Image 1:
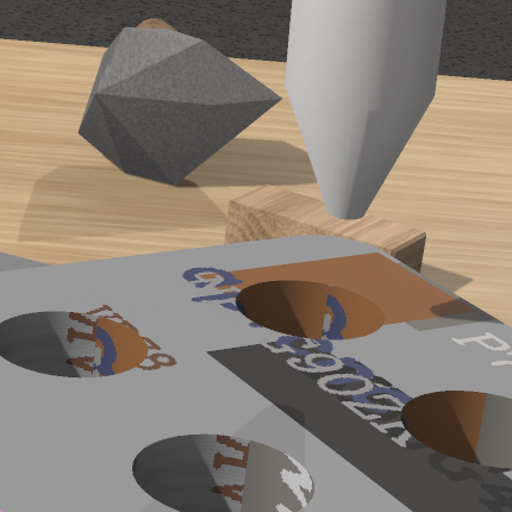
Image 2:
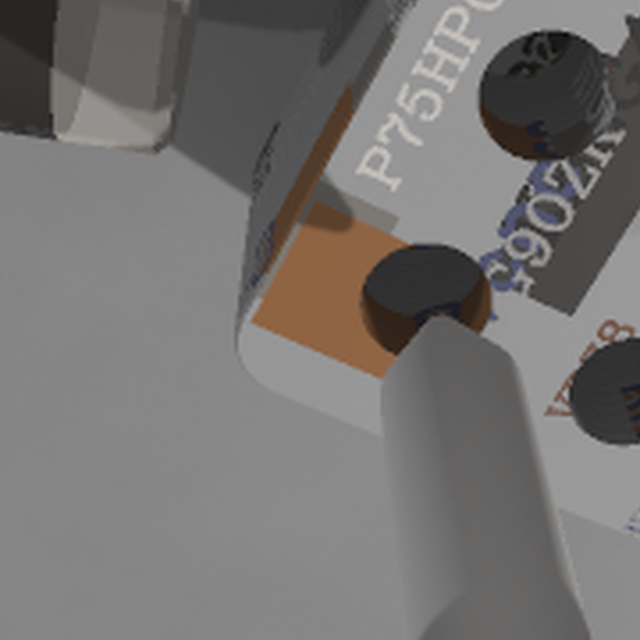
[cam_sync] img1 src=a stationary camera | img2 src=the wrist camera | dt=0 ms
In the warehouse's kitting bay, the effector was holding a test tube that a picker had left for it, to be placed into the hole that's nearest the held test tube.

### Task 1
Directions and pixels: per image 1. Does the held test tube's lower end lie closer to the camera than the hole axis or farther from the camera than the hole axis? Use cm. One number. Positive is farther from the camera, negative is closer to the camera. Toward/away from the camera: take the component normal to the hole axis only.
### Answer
-0.22
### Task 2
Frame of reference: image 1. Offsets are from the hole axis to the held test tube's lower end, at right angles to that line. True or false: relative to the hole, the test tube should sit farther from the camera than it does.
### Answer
True
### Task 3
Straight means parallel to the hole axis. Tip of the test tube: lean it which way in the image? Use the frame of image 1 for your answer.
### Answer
Left
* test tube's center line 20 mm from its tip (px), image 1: x=363, y=47
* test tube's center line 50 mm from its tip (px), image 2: x=487, y=590
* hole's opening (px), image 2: x=426, y=303
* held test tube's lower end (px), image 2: x=440, y=329
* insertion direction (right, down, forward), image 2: [-0.10, -0.36, 0.93]
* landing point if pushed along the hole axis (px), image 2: x=433, y=281
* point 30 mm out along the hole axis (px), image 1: x=343, y=69
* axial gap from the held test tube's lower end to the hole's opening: 1.35 cm
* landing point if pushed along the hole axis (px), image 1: x=330, y=318
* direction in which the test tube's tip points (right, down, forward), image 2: [-0.11, -0.39, 0.91]
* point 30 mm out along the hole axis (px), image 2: x=443, y=421
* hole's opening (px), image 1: x=309, y=308
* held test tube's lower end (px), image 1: x=345, y=213
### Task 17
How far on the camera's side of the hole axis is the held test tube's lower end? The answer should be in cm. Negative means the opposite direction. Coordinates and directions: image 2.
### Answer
0.31
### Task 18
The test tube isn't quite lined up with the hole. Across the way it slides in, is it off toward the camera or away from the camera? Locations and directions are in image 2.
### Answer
toward
